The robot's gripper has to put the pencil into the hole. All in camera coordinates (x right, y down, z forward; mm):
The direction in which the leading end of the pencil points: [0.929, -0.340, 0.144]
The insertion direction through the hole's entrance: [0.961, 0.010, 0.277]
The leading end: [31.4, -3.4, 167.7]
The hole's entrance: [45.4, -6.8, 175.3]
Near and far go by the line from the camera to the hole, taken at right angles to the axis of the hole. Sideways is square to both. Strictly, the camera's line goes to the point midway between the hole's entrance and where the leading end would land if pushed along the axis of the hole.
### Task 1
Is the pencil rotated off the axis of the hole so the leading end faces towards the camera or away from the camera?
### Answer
towards
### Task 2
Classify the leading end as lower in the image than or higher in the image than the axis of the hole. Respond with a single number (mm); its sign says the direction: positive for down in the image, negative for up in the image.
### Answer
+3
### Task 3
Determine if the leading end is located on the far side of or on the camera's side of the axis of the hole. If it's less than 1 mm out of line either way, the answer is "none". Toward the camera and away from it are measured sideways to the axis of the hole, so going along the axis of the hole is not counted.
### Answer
camera's side
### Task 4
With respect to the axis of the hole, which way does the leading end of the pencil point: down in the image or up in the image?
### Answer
up
